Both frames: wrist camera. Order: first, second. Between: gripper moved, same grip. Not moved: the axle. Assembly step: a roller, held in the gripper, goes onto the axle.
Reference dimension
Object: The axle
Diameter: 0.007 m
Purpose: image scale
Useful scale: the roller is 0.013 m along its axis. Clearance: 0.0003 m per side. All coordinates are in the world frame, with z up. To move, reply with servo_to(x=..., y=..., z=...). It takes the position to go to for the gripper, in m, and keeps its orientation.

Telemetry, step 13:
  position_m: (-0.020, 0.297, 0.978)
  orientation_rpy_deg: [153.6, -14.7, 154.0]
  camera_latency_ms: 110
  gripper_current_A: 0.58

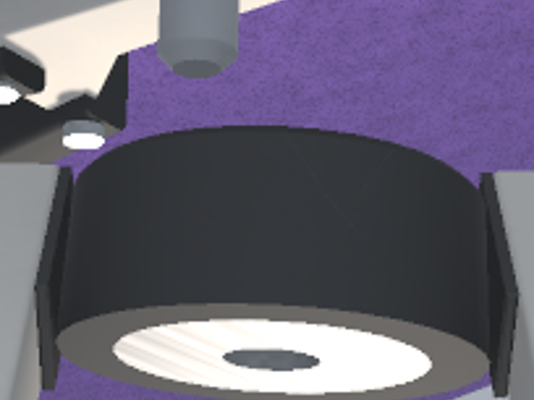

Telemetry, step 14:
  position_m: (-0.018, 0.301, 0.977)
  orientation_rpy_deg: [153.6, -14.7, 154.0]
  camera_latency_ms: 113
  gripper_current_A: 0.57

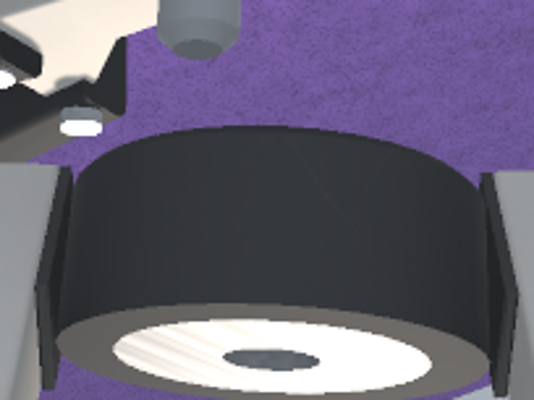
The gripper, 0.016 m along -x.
servo_to(x=-0.034, y=0.301, z=0.977)
